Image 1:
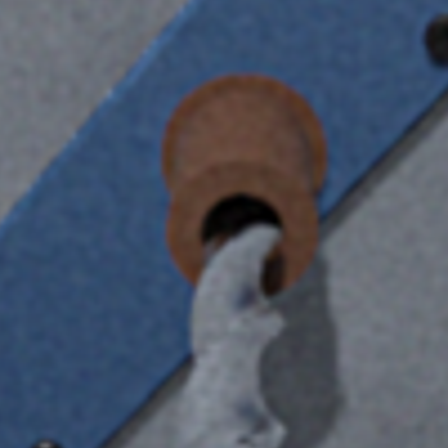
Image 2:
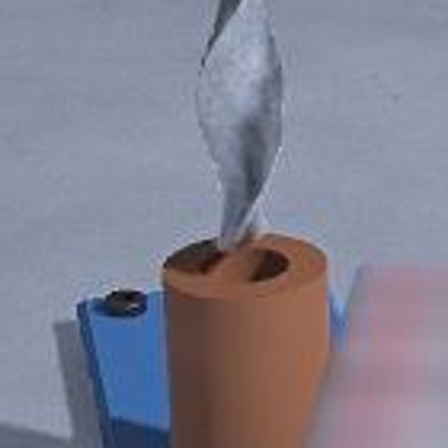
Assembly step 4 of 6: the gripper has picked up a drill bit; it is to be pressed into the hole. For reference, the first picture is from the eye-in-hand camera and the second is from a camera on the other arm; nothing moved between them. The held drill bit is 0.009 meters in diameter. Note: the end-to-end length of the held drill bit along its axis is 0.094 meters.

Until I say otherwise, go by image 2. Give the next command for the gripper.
It's lined up and straight, so guide it straight in.
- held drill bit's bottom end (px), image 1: x=242, y=245
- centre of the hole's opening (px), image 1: x=242, y=233
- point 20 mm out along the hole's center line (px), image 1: x=240, y=309
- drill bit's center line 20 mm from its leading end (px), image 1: x=237, y=319
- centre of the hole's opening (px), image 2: x=244, y=265
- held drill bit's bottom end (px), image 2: x=242, y=234
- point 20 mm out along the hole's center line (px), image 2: x=235, y=78
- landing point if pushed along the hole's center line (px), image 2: x=243, y=265
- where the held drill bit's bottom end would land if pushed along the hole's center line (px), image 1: x=242, y=233

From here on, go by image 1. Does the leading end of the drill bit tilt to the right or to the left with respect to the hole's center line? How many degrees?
1° right
